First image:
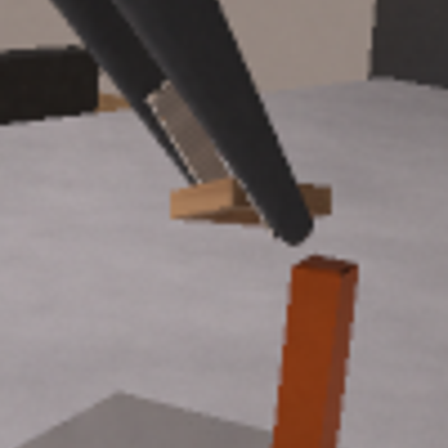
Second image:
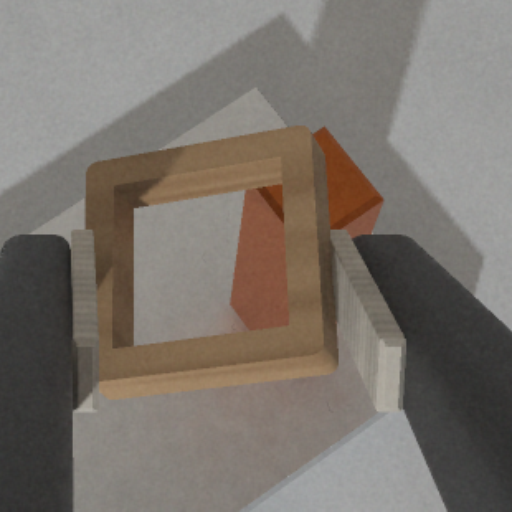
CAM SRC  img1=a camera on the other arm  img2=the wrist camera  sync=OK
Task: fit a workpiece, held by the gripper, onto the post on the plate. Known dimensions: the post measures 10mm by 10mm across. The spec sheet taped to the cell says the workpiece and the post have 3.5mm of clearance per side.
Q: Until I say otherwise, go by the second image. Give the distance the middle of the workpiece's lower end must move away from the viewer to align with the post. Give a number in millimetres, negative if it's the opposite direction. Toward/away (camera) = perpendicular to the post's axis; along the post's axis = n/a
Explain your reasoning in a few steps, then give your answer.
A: The second image: bottom at [215, 274], post at [316, 185]
The first image: bottom at [249, 217], post at [326, 262]
Let g be the gap along the axis, d the offset away from the second image's camera, and s the offset to the right in the second image
s ≈ -8.1 mm
In the second image it looks -10.6 mm out along the axis: 0.36 g + 0.93 d + 0.07 s = -10.6
In the first image it looks 7.0 mm out along the axis: 0.97 g + 0.1 d - 0.24 s = 7.0
Solving: g = 6.6 mm, d = -13.3 mm
Answer: 13.3
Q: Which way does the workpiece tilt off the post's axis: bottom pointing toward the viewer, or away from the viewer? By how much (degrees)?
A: Toward, 2°
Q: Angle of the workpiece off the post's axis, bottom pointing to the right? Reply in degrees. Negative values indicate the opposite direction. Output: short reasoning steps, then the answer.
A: Bottom at [215, 274]
10 mm back along its center line: [180, 232]
If it were straight, that would be at [219, 241]
The difference has a component of 40.2 px to the left
At about 11.11 px/mm, that's 40.2 / 11.11 = 3.6 mm
Its back end leans asin(3.6 / 10) = 21° that way, so its bottom points to the right
Answer: 21
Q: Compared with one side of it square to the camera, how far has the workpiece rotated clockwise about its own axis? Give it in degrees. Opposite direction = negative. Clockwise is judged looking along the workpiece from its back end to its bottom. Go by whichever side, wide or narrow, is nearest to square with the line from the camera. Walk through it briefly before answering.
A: Across its bottom, its midline runs from [105, 290] to [332, 256]
Square to the camera, that would run from [124, 351] to [306, 196]
So it's rolled about 35° clockwise
Answer: 35
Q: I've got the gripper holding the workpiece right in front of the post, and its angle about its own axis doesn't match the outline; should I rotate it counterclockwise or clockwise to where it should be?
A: Rotate it 33° counterclockwise.
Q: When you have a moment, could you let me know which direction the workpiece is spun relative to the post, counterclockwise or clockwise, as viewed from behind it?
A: Clockwise
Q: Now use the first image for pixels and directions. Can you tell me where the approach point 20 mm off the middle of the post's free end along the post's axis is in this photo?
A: [337, 160]
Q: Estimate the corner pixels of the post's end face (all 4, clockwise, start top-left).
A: [297, 263], [314, 254], [355, 262], [338, 271]
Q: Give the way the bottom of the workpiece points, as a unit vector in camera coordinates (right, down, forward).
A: [-0.01, 0.99, -0.15]
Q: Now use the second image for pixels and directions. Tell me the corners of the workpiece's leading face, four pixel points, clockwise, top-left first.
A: [106, 186], [325, 148], [340, 374], [103, 402]
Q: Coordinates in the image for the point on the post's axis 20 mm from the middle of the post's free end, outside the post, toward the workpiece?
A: [335, 108]
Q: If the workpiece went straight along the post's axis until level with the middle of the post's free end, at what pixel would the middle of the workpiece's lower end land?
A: [213, 294]
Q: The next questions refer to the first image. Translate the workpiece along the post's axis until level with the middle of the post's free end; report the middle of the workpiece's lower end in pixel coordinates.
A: [246, 251]
